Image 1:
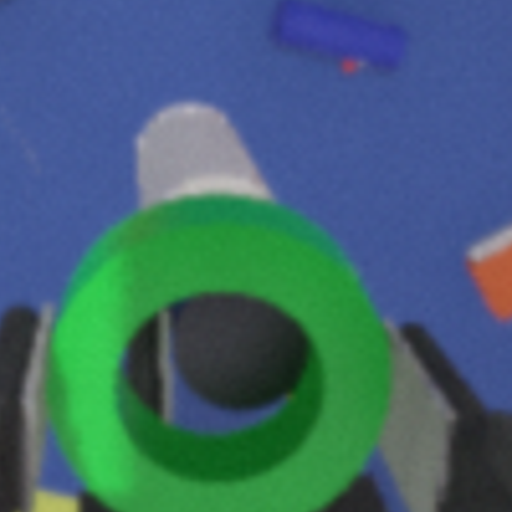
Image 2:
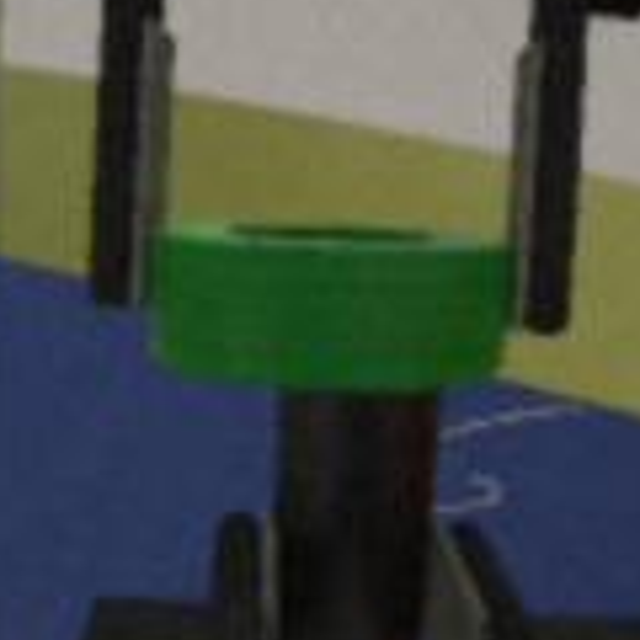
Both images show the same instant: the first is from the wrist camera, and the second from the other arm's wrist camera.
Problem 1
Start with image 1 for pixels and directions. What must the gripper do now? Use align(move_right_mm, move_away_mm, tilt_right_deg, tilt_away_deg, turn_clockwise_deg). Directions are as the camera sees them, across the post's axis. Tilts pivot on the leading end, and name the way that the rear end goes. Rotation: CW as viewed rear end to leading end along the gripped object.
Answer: align(4.4, 2.2, 2, -2, 0)
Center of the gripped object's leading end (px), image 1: (214, 345)
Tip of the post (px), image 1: (244, 344)
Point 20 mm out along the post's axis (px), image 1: (258, 392)
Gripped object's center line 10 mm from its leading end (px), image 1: (217, 372)
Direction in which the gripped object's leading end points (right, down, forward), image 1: [0.01, -0.26, 0.97]
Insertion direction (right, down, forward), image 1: [-0.02, -0.21, 0.98]
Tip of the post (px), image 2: (361, 381)
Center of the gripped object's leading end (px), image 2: (327, 355)
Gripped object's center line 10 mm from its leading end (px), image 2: (330, 281)
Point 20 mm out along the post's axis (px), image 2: (371, 232)
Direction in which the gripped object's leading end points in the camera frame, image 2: [-0.03, 0.97, 0.23]
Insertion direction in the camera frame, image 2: [-0.05, 0.98, 0.18]
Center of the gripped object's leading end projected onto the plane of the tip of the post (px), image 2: (326, 378)
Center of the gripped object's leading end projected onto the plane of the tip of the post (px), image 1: (213, 339)
